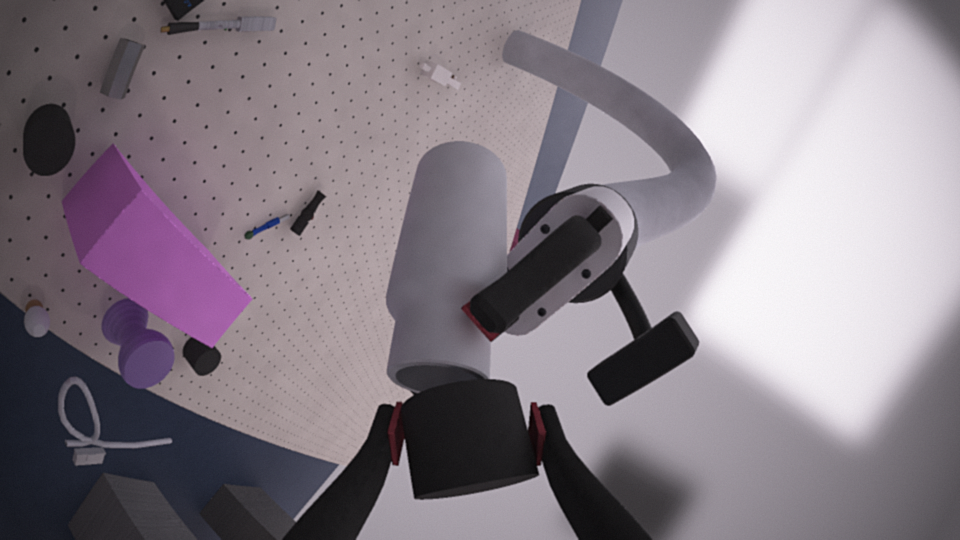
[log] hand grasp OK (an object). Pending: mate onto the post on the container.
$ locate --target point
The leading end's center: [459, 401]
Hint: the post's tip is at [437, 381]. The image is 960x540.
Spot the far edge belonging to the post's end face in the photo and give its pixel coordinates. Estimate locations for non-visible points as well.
[437, 396]

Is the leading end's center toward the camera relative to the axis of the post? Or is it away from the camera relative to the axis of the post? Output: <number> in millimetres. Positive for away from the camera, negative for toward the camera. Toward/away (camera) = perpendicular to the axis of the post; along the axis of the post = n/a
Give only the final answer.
1.1

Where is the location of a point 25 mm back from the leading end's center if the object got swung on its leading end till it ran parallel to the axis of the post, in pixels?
[453, 479]

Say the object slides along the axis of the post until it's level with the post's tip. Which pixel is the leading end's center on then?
[460, 385]

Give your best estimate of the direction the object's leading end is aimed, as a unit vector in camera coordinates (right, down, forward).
[-0.20, -0.78, 0.59]

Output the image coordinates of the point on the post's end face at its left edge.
[388, 376]

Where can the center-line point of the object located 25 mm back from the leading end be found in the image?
[475, 478]

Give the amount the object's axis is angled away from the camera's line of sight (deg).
72.4 deg

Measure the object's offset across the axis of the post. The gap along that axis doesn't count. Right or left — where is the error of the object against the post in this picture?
Right

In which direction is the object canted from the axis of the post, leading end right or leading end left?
Left

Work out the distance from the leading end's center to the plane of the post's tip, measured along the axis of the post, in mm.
5.6 mm
